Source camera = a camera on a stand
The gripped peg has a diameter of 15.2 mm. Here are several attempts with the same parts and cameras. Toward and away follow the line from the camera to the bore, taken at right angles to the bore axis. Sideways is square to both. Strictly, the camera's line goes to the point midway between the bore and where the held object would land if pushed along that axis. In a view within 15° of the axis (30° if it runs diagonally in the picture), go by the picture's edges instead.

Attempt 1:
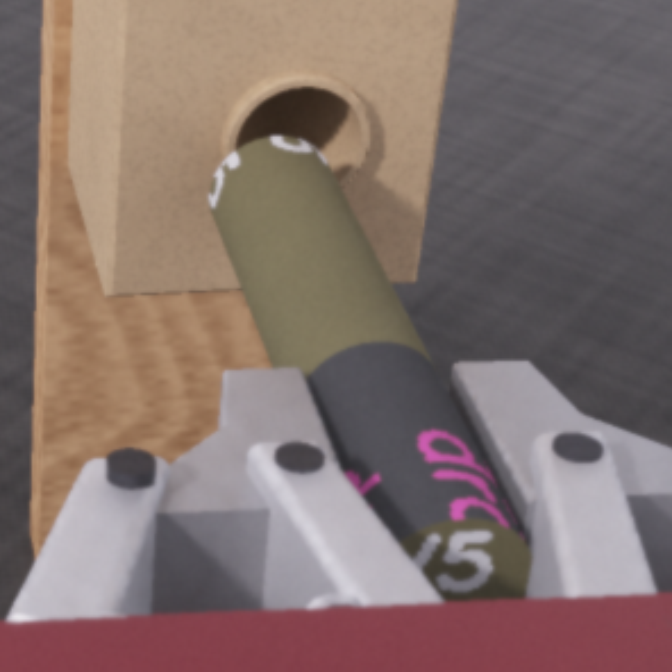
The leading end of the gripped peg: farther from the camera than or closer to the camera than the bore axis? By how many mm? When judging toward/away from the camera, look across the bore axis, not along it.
Farther, 1.7 mm
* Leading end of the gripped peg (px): (271, 192)
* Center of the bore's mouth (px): (298, 144)
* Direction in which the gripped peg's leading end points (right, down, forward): [-0.13, -0.53, 0.84]

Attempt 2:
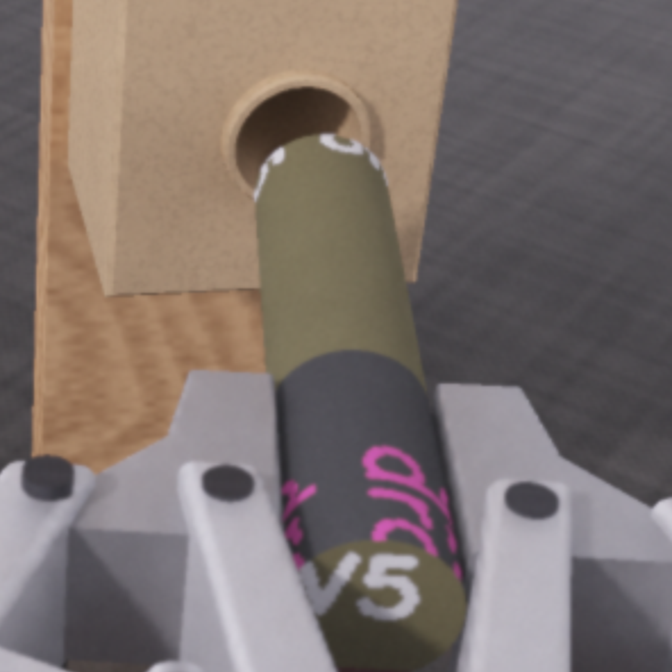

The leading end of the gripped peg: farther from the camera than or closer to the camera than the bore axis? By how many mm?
Closer, 1.6 mm
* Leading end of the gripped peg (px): (321, 193)
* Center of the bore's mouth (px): (298, 144)
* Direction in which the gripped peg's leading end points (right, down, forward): [0.06, -0.53, 0.85]

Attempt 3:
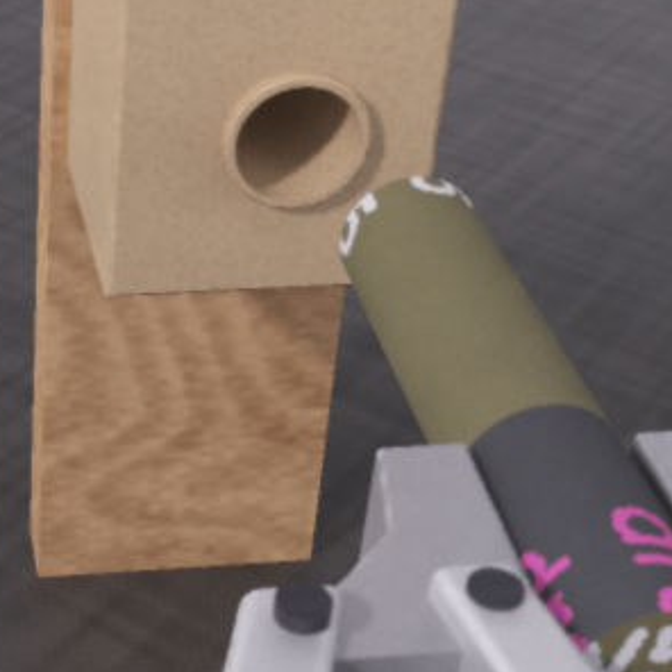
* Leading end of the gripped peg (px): (408, 239)
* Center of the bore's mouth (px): (298, 144)
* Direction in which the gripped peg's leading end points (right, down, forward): [-0.10, -0.50, 0.86]

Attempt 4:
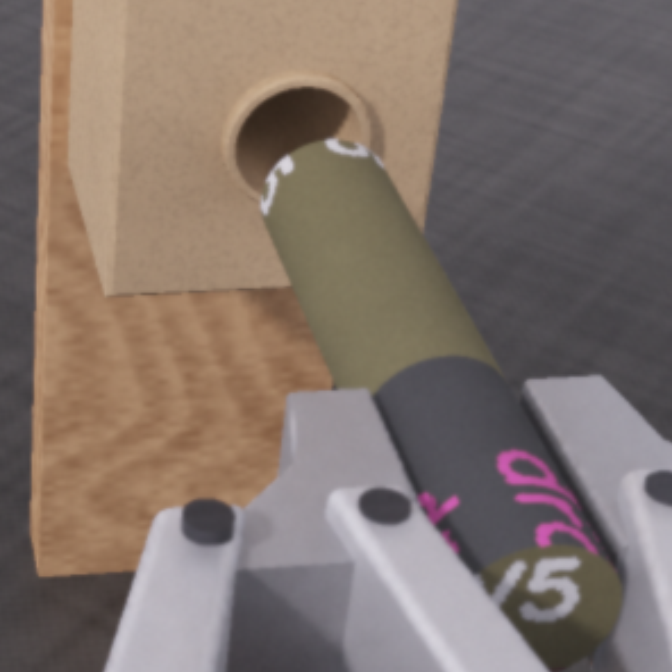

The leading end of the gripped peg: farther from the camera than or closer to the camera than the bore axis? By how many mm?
0.0 mm
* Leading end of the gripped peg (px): (325, 197)
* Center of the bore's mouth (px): (298, 144)
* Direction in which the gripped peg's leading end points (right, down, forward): [-0.13, -0.53, 0.84]

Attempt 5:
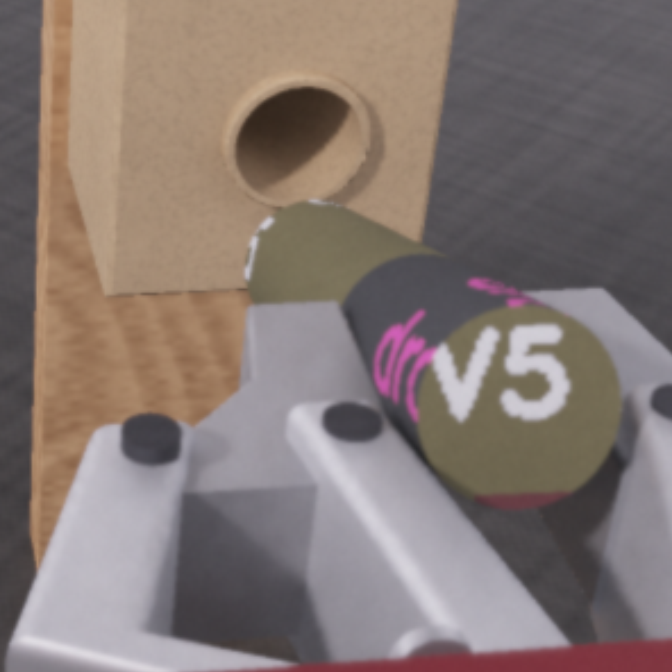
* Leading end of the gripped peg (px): (313, 268)
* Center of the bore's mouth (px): (298, 144)
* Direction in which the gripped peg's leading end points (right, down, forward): [-0.07, -0.16, 0.99]

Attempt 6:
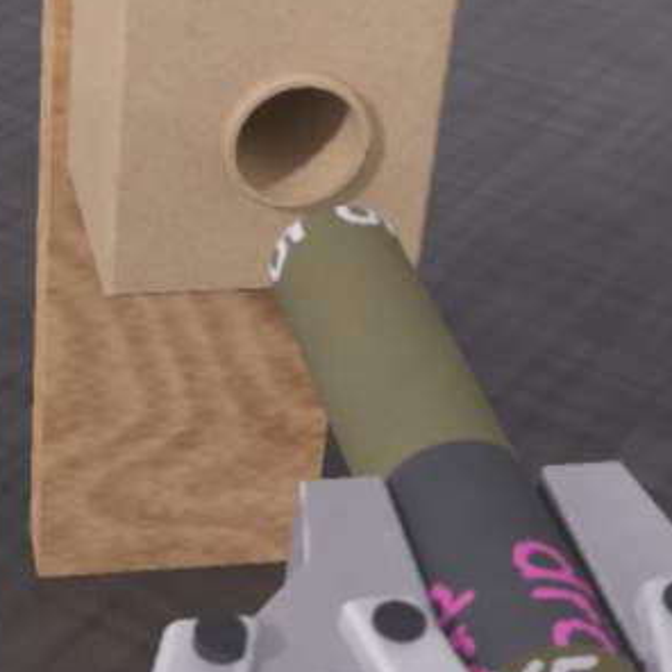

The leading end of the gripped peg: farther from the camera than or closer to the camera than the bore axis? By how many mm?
Farther, 4.7 mm
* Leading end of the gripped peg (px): (335, 264)
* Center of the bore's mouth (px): (298, 144)
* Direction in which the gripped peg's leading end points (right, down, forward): [-0.13, -0.53, 0.84]

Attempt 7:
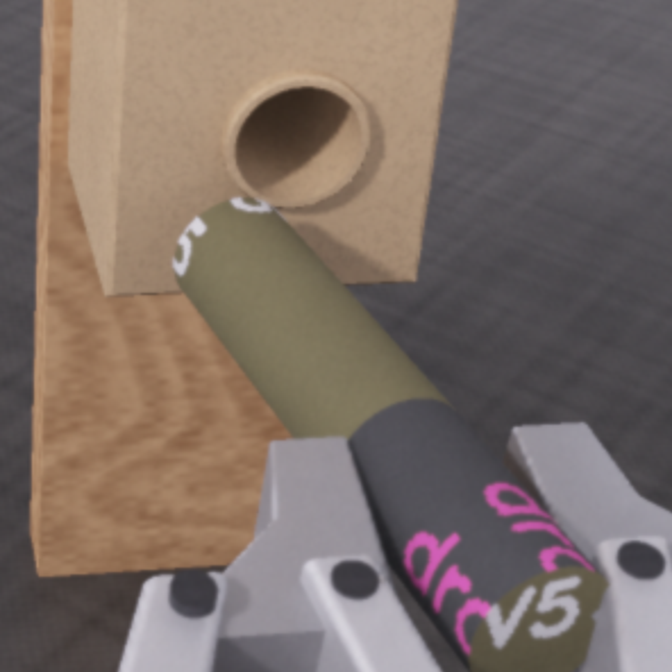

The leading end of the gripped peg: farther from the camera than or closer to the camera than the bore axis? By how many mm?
Farther, 7.4 mm
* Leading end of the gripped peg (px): (231, 252)
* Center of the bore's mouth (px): (298, 144)
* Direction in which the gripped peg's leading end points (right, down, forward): [-0.33, -0.51, 0.80]

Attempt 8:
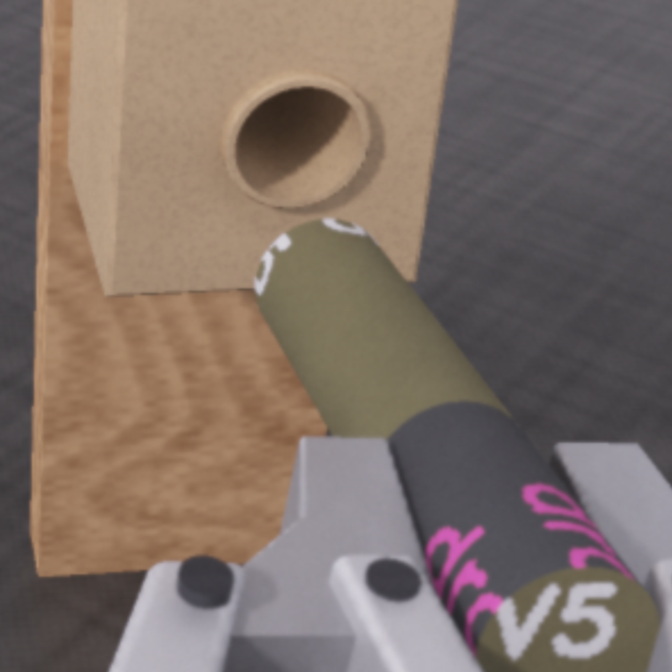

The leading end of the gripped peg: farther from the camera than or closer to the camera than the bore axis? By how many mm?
Farther, 3.4 mm
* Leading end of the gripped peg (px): (320, 281)
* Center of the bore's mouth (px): (298, 144)
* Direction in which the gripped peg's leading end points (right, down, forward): [-0.14, -0.41, 0.90]
